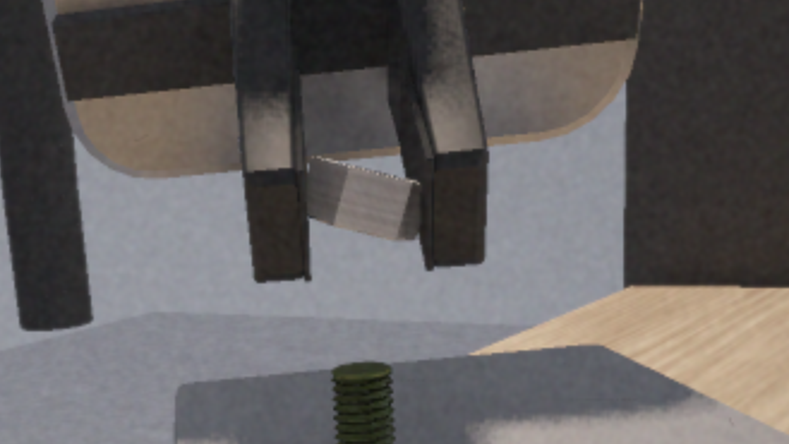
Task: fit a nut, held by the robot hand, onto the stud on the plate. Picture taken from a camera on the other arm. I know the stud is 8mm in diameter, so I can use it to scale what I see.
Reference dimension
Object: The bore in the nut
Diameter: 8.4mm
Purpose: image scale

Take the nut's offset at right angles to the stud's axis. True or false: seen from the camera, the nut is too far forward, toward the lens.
True
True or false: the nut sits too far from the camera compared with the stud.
False
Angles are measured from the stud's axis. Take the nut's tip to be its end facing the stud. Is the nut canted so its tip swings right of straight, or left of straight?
Left
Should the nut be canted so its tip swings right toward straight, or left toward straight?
Right
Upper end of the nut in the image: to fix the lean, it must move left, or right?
left
